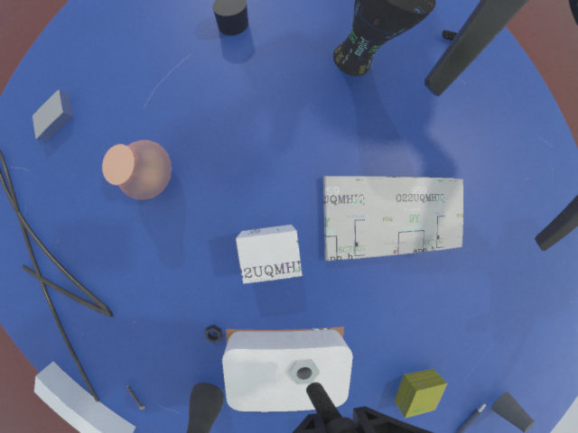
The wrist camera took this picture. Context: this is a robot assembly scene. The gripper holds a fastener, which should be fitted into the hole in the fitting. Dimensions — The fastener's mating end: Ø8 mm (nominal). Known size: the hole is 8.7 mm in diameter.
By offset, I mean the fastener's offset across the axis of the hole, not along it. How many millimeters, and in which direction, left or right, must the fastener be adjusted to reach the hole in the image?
2.6 mm, left

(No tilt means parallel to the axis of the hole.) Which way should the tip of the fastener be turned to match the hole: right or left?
Right

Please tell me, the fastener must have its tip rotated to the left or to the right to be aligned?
To the right.

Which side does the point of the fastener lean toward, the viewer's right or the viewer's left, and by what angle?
The viewer's left, 8°

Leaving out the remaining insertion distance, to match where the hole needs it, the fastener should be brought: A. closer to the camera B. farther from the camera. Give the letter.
B

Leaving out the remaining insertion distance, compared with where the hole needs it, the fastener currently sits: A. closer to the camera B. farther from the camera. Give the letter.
A

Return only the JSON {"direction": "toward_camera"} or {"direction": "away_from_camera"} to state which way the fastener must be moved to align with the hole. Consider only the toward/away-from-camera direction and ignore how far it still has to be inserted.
{"direction": "away_from_camera"}
